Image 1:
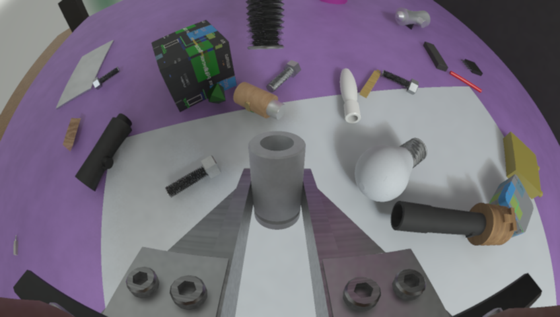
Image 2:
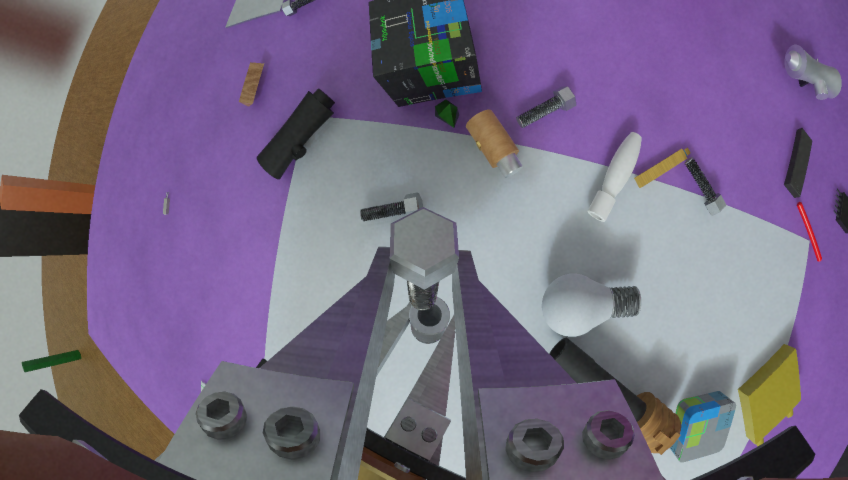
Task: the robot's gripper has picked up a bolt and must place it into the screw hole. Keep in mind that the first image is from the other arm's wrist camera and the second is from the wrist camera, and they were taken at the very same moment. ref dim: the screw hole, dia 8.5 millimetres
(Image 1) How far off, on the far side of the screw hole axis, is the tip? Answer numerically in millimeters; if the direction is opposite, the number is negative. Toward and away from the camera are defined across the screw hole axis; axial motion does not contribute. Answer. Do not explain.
-1

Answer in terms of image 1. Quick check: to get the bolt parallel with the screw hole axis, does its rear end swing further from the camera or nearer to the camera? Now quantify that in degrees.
2° nearer

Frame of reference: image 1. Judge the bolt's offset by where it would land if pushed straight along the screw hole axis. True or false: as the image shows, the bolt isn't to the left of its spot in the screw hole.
False

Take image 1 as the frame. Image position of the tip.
x=265, y=48

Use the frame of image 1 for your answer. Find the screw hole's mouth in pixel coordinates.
x=277, y=142

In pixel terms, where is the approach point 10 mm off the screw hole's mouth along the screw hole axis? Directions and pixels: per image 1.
x=276, y=104

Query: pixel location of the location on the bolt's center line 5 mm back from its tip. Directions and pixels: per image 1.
x=265, y=25

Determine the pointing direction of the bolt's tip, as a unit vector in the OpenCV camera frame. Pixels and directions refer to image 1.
[0.01, 0.87, 0.50]

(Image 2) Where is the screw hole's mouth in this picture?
x=429, y=314

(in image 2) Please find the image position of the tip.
x=422, y=297

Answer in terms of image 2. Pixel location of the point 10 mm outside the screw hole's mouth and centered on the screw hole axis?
x=430, y=308

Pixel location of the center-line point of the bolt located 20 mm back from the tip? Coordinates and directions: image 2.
x=423, y=271

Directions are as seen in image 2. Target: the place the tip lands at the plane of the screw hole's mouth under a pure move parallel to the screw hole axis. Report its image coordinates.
x=422, y=314

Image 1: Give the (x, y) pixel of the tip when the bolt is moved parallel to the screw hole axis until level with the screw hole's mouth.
x=267, y=144
